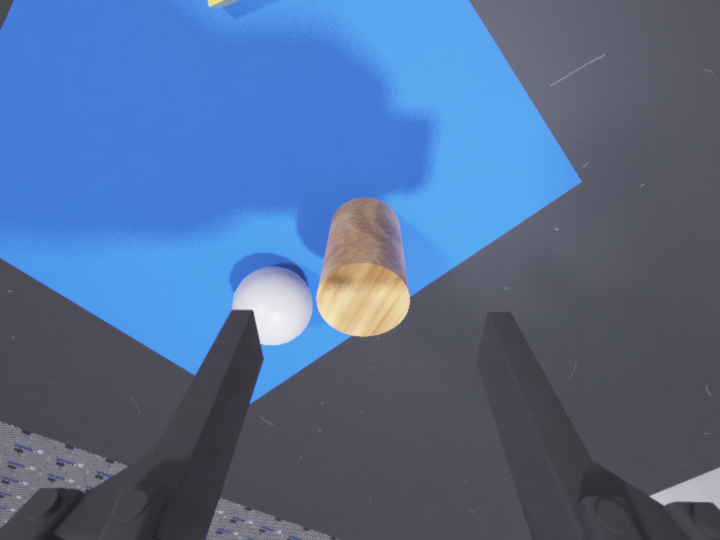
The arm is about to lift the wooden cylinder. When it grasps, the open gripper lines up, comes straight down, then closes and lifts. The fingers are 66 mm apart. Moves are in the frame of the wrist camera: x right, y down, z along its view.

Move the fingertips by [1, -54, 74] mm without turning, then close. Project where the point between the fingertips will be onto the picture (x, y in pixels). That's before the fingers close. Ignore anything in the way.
[367, 201]

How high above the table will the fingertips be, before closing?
27 mm

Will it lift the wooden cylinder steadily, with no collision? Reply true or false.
false

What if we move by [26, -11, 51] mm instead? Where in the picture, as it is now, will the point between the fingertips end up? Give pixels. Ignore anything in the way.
[425, 291]

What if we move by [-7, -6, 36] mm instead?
[348, 305]

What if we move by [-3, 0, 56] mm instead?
[358, 314]

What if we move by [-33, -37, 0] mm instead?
[257, 212]
